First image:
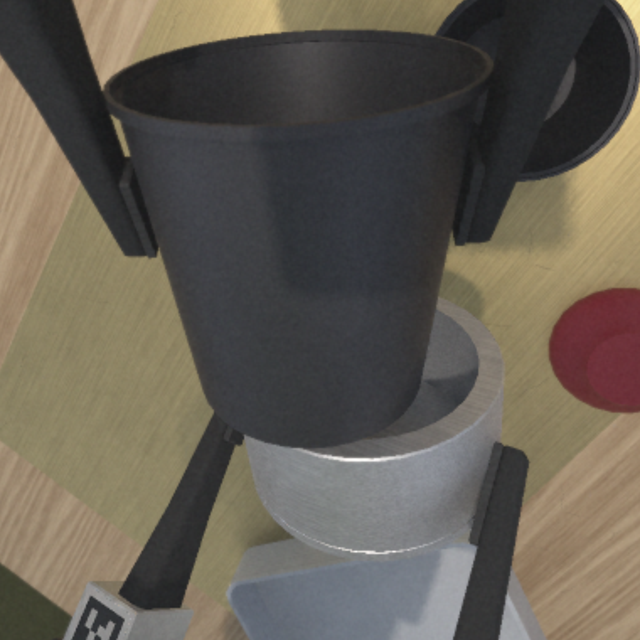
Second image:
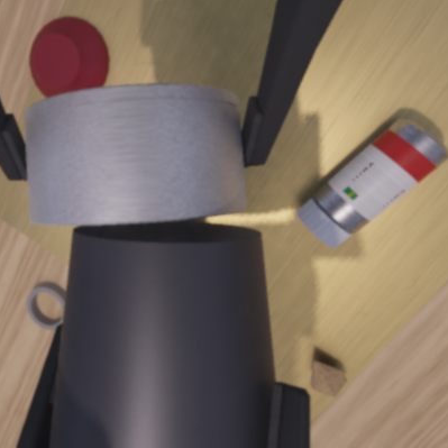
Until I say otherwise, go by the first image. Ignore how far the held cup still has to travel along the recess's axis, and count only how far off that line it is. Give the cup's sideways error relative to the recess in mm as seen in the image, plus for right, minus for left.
-12.3 mm

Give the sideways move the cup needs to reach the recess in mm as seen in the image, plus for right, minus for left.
+12.3 mm

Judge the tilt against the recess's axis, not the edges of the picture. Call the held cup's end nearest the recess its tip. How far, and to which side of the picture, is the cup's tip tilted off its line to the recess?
4° to the left

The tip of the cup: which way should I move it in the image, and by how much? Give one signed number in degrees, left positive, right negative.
-4°

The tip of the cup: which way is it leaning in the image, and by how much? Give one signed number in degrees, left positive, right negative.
4°

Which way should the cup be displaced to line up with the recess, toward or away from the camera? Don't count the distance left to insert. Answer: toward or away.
away
